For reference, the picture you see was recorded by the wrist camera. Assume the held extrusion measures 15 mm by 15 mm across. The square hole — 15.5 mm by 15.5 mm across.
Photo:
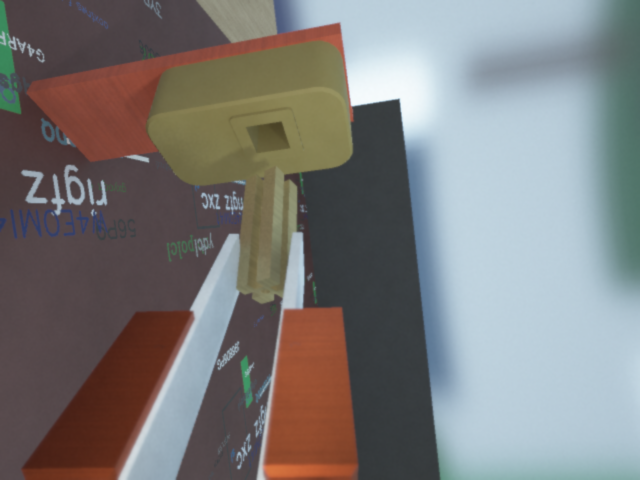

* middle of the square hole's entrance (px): (268, 138)
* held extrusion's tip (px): (271, 183)
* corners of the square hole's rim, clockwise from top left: (245, 127), (281, 121), (290, 148), (256, 153)
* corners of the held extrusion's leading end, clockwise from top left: (246, 179), (275, 165), (297, 186), (268, 198)
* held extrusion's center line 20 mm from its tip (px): (269, 222)
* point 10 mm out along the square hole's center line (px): (267, 154)
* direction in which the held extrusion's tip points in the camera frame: [-0.01, -0.84, 0.54]
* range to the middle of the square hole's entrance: 18.2 cm
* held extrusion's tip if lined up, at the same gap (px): (266, 175)
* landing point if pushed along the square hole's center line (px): (274, 145)
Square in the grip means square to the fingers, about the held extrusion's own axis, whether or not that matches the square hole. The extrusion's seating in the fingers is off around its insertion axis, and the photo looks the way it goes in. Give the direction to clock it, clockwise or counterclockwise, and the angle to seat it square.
clockwise, 30.2°
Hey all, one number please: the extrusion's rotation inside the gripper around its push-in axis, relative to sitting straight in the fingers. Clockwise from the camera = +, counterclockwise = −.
-30.2°
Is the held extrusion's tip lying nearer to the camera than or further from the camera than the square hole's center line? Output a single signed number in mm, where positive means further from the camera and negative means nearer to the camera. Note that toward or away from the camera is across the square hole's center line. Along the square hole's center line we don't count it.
4
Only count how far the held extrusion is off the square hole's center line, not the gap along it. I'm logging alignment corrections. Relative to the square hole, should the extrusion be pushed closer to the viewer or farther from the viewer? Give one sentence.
It should be pushed closer to the viewer.
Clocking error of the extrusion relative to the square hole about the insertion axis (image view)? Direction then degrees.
CCW 20.7 deg
